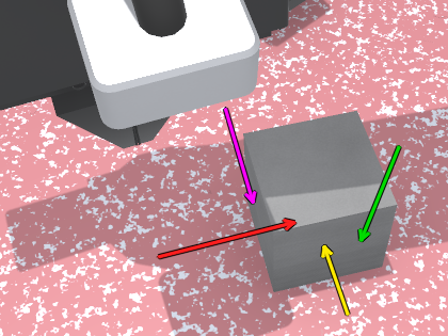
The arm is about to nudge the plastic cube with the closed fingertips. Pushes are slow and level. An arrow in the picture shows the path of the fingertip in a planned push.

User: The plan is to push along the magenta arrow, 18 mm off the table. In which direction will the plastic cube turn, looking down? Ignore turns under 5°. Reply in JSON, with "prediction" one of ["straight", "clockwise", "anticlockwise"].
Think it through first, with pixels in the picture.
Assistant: The push goes from (225, 109) to (252, 201).
In the picture, it goes mostly down.
The center of mass is at (314, 202). Projected to the push's height, it's at (314, 212).
The push's line passes left of the center of mass.
Pushing down, left of the center of mass, turns it counterclockwise.
Answer: {"prediction": "anticlockwise"}
